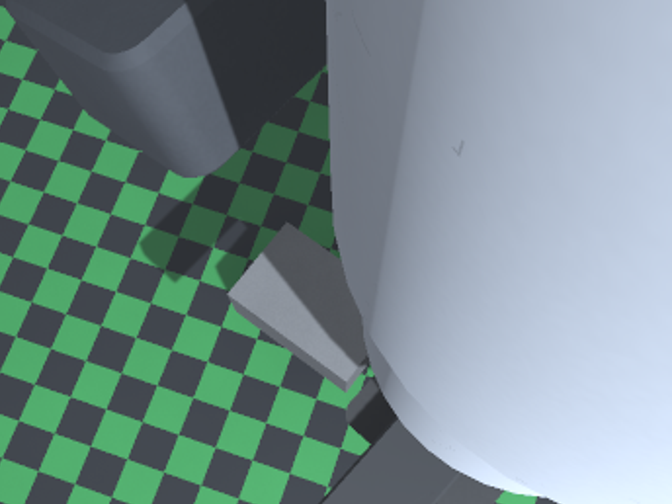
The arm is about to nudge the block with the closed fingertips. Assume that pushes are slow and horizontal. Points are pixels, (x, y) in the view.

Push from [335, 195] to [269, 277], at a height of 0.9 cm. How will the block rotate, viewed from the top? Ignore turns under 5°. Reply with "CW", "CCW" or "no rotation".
CCW
